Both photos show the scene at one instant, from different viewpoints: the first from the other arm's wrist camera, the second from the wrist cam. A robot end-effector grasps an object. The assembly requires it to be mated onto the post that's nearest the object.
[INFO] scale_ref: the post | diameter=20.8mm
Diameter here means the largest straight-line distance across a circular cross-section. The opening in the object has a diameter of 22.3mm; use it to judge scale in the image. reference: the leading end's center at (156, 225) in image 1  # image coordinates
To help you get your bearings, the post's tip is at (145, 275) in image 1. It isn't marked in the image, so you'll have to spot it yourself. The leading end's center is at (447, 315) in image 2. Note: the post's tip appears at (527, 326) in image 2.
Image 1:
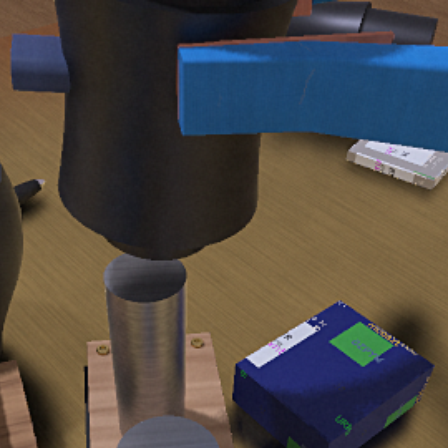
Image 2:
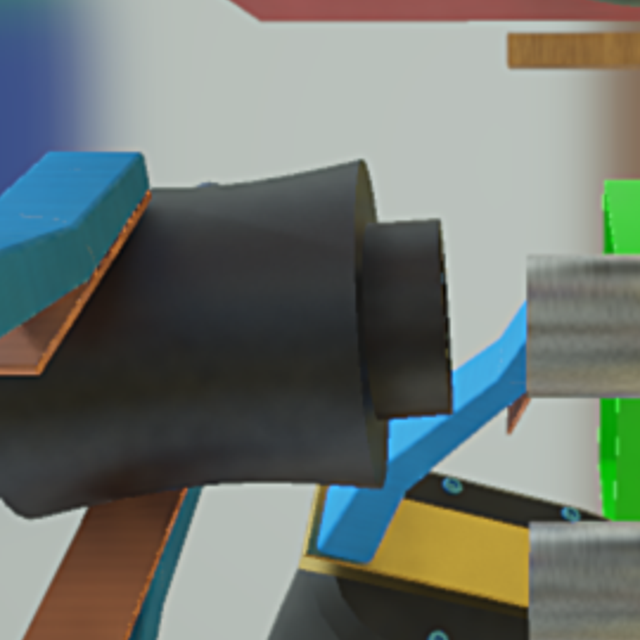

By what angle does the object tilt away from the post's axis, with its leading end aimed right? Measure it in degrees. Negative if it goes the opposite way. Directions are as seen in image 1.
-5

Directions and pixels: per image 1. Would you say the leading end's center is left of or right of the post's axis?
right

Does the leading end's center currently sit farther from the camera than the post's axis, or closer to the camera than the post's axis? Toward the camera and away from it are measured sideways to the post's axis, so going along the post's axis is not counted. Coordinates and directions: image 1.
farther

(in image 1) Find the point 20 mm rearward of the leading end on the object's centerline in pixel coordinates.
(162, 148)

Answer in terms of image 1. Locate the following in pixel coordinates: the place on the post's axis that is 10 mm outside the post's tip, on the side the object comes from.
(143, 241)

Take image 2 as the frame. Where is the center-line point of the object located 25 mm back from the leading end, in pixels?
(268, 329)

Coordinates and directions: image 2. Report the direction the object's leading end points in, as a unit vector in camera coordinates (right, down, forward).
[1.00, -0.07, 0.07]

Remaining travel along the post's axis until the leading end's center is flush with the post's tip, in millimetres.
11.2 mm

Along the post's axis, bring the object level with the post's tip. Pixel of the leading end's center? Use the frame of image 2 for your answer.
(526, 315)

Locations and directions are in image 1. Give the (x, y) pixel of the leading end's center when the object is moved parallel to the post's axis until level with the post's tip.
(157, 262)
